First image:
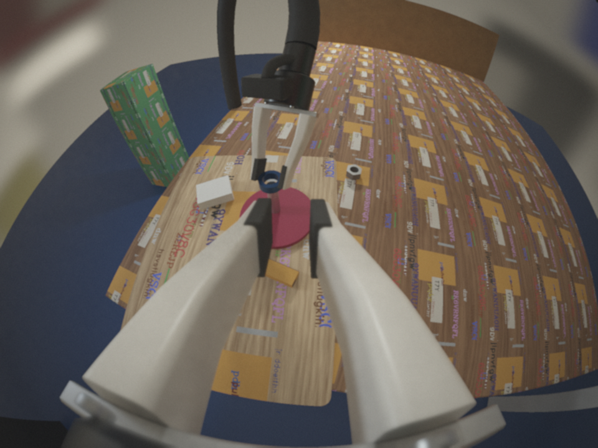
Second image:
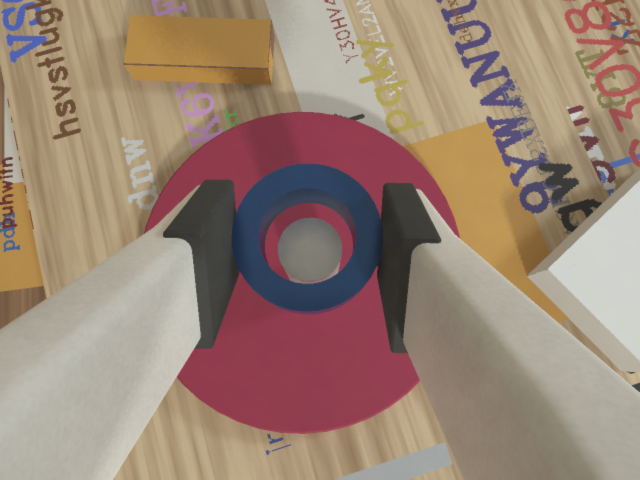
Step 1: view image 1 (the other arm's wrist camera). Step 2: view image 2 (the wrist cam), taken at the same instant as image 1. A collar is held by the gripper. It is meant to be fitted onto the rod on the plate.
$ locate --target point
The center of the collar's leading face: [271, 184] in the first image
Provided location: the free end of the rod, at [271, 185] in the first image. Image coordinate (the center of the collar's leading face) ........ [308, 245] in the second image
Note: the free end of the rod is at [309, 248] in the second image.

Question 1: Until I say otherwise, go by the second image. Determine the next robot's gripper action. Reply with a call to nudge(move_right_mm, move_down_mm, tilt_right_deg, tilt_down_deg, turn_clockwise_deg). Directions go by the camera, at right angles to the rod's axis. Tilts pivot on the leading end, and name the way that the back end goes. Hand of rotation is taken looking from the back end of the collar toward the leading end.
nudge(0.2, 0.5, 0, 0, 0)

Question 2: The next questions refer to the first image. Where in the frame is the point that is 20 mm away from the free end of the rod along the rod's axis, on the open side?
[269, 174]

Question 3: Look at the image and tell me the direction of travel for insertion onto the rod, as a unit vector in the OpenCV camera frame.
[0.03, 0.55, 0.83]

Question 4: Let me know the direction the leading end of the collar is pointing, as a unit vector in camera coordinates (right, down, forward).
[0.03, 0.55, 0.83]

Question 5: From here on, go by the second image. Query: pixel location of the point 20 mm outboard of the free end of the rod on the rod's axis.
[307, 230]

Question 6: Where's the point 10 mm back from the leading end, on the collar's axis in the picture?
[307, 236]

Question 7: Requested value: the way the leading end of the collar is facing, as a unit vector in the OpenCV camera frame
[0.01, 0.21, 0.98]

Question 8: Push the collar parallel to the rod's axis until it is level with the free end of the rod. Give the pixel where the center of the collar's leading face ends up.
[309, 246]

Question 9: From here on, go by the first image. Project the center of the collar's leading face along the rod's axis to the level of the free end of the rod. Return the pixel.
[271, 185]
